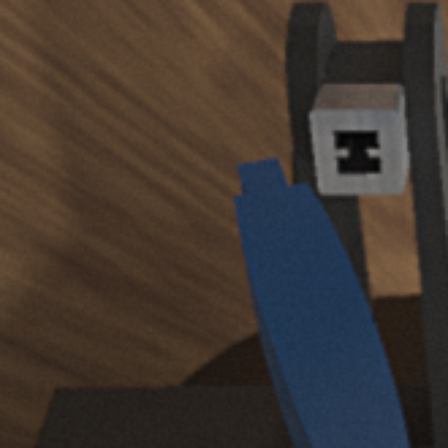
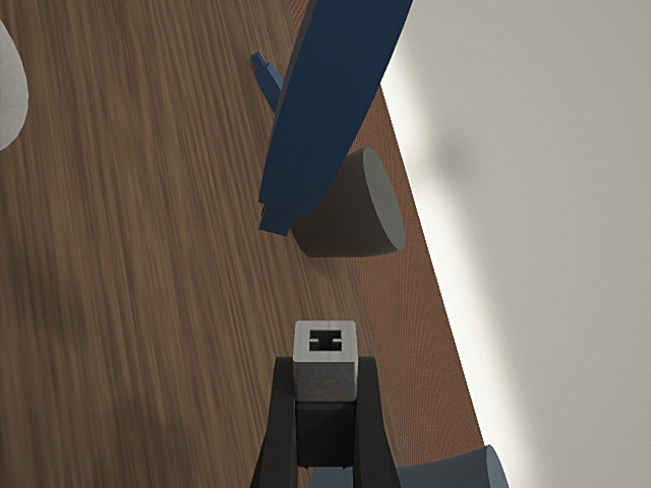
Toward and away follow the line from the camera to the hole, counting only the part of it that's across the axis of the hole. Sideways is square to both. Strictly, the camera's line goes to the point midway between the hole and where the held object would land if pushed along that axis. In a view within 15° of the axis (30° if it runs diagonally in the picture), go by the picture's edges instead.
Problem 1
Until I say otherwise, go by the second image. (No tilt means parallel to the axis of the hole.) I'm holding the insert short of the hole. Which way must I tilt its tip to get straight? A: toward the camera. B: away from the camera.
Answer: A

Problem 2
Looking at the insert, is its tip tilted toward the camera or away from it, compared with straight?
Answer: away

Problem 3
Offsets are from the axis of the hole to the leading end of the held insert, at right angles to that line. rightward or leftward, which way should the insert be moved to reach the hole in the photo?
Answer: rightward

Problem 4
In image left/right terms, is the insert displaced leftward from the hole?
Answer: Yes

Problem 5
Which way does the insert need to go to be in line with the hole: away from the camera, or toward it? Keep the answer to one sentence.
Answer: It needs to go toward the camera.

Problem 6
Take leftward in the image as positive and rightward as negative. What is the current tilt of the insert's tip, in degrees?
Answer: 17°

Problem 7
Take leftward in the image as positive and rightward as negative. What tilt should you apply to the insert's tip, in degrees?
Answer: -17°
